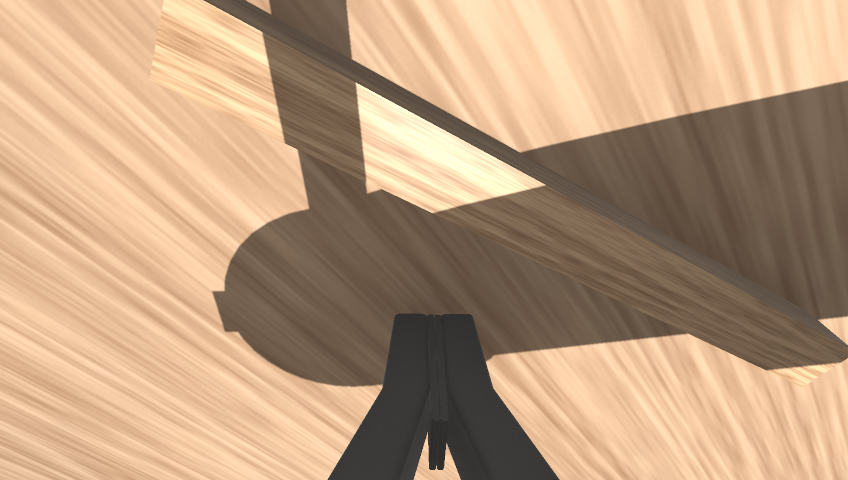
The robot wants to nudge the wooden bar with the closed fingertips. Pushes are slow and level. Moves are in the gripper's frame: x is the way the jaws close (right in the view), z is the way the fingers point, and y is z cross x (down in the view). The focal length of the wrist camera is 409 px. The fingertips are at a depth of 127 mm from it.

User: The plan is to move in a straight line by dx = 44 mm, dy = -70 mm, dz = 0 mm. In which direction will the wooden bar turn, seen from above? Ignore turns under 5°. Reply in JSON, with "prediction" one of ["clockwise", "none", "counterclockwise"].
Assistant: {"prediction": "clockwise"}
